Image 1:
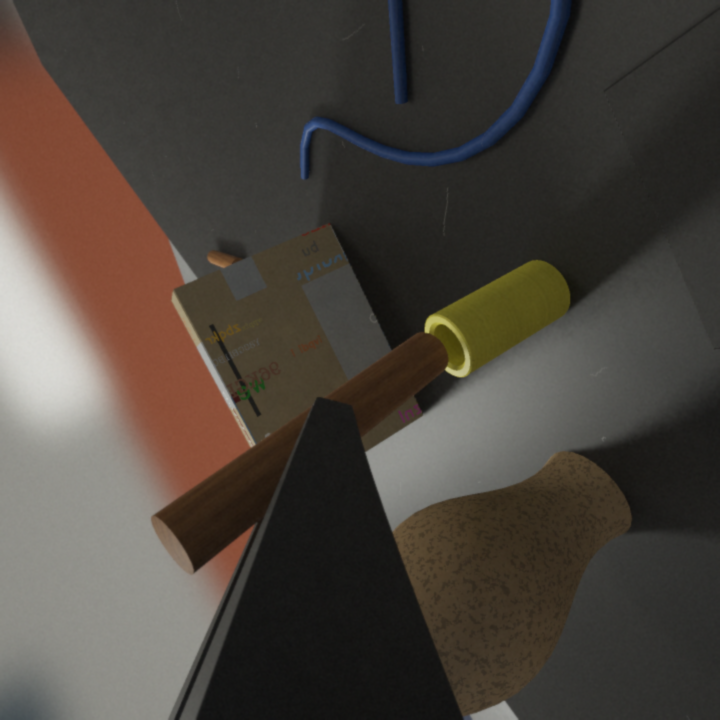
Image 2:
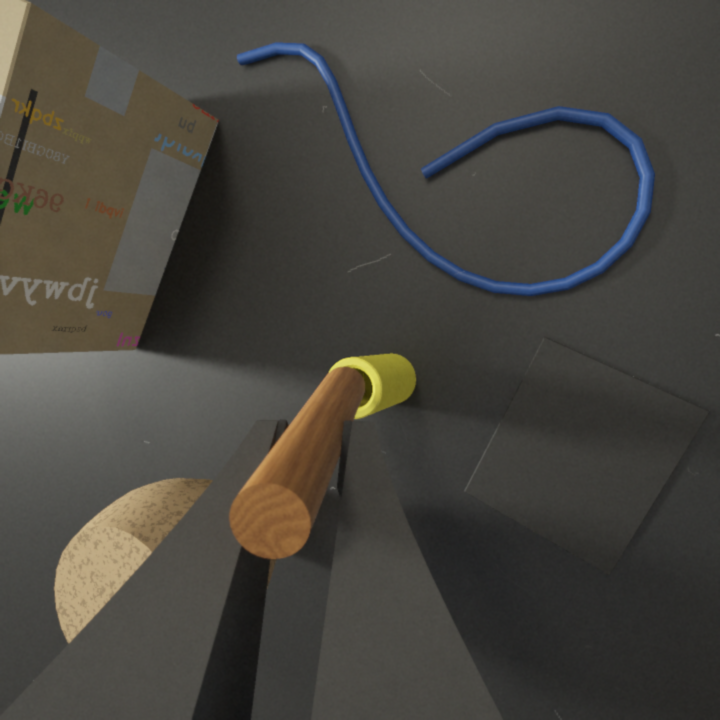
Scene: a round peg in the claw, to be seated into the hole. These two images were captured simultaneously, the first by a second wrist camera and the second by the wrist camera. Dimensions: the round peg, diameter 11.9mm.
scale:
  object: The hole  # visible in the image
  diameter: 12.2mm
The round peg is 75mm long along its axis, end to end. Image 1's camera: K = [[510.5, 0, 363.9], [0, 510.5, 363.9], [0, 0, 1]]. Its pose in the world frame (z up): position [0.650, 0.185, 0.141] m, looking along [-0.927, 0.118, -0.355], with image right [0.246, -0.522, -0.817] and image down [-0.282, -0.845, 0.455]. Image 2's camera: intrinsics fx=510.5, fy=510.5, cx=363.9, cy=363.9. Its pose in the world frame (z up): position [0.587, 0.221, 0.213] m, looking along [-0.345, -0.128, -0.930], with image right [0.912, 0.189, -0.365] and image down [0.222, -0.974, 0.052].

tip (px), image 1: (428, 353)
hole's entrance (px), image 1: (446, 346)
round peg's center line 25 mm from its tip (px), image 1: (365, 400)
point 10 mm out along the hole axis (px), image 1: (416, 364)
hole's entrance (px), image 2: (352, 388)
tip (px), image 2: (344, 386)
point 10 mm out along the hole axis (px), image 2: (338, 391)
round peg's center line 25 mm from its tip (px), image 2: (329, 413)
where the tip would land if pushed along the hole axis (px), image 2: (351, 384)
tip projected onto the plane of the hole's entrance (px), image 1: (443, 344)
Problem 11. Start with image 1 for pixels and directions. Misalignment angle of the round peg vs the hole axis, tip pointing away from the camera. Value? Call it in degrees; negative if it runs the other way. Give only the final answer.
17
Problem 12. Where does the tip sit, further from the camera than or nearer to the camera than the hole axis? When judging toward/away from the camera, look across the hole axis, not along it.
further
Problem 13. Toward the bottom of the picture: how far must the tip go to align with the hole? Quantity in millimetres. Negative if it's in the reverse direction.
0.9
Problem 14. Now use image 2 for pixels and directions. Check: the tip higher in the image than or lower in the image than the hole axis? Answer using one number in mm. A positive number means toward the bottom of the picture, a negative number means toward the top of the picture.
-1.1
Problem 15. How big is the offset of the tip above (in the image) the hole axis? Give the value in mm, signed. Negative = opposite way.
1.1
